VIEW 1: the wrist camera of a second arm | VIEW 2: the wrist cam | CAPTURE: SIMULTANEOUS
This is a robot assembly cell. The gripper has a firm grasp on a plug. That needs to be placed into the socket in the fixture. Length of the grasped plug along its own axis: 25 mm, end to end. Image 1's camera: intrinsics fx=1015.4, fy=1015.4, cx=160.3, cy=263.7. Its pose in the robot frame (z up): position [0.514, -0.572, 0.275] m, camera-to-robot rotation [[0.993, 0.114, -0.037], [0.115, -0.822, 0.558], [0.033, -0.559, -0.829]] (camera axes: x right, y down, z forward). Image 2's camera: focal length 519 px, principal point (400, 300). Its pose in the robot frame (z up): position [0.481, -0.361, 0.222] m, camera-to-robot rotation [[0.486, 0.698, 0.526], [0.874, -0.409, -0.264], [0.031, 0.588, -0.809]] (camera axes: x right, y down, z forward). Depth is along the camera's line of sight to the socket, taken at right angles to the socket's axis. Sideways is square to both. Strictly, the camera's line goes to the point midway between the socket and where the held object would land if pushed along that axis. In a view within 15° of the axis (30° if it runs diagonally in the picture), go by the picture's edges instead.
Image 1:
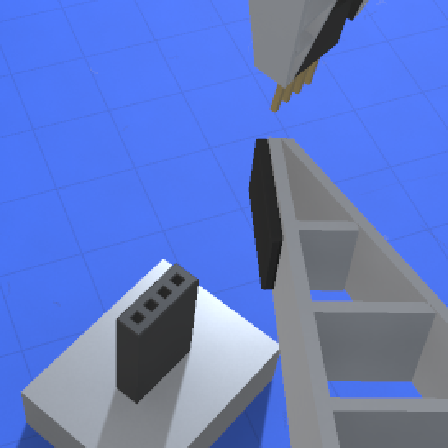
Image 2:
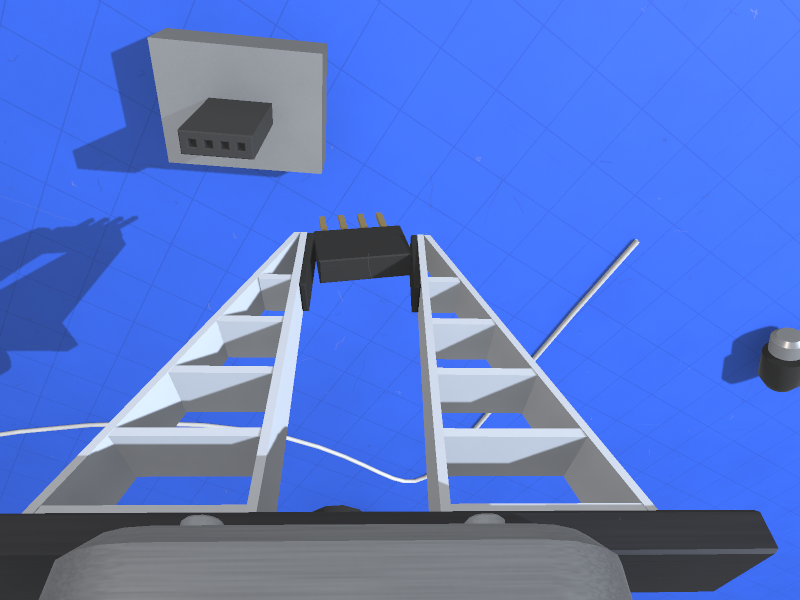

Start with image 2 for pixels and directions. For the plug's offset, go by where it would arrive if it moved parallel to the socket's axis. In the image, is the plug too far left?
No
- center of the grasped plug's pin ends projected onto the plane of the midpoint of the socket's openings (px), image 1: (270, 198)
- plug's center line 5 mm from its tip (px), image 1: (296, 79)
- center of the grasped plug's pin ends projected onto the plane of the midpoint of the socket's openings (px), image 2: (356, 161)
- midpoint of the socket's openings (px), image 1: (157, 298)
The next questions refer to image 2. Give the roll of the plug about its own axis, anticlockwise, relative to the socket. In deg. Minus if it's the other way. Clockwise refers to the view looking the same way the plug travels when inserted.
+3
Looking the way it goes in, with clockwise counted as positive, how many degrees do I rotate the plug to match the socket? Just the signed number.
+3
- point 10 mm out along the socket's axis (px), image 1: (159, 276)
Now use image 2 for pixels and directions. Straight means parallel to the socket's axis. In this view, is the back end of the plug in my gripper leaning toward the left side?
No
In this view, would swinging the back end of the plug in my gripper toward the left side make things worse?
No
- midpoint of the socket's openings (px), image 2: (216, 145)
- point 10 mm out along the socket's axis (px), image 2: (207, 156)
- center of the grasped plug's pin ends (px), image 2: (350, 216)
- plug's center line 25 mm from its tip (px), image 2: (366, 267)
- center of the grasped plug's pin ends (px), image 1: (291, 95)
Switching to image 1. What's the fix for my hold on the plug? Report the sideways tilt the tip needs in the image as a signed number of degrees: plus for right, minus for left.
6°
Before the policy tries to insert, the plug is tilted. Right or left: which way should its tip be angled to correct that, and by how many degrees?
Right, 6 degrees
